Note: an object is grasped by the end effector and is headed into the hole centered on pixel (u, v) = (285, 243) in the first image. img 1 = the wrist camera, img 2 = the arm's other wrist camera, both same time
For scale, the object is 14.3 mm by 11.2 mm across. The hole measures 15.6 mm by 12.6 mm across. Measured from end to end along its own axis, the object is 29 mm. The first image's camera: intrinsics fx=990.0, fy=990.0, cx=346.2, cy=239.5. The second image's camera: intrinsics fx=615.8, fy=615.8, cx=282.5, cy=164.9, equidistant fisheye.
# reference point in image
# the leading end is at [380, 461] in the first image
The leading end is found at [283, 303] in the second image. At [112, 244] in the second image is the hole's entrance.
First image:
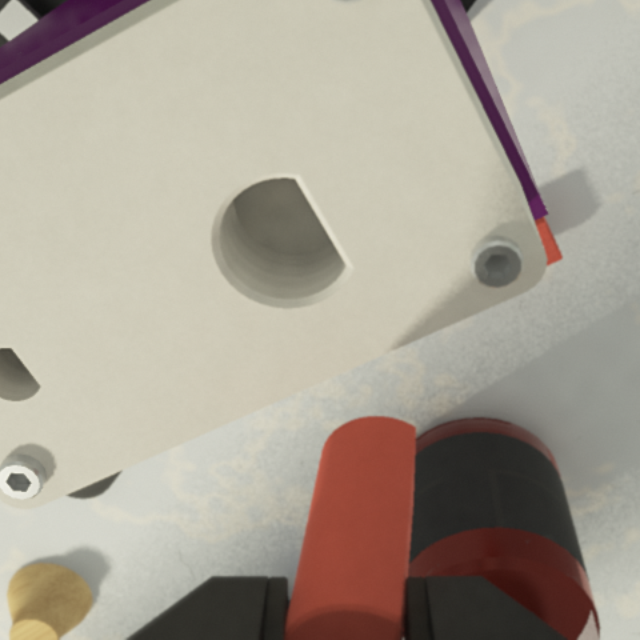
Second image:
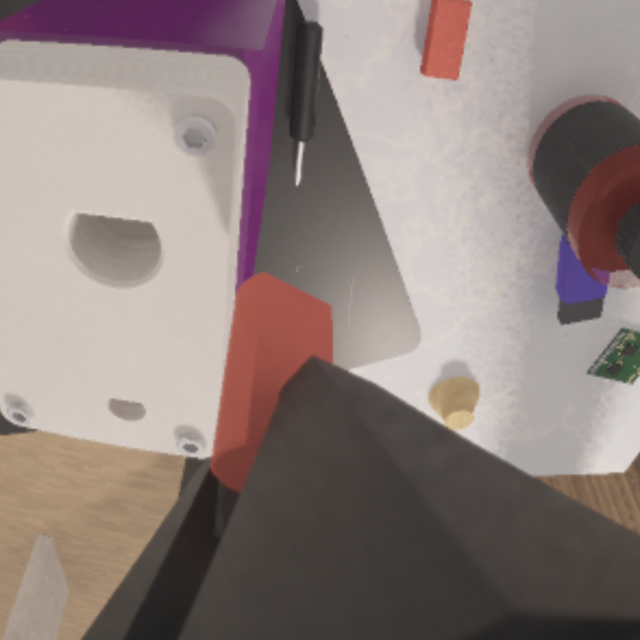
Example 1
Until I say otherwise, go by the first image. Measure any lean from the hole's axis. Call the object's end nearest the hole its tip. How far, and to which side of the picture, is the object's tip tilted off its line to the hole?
5° to the right
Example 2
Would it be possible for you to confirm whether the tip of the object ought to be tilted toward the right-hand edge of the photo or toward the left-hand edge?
It ought to be tilted toward the left-hand edge.
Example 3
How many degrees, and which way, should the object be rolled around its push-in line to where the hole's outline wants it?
28° counterclockwise.
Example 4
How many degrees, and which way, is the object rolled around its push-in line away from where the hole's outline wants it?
28° clockwise.
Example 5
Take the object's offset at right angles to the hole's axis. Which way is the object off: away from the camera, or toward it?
away
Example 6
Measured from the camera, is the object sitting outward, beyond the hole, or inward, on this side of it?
Outward
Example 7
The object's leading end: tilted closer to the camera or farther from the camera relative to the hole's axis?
Closer
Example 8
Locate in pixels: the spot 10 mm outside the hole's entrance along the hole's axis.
[277, 282]
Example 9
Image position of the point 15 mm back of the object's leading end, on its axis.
[369, 554]
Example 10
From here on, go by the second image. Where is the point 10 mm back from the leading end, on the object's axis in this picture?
[280, 355]
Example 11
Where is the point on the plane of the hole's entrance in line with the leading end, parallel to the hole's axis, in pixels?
[285, 275]
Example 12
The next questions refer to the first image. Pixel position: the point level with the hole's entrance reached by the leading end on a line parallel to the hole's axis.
[380, 426]
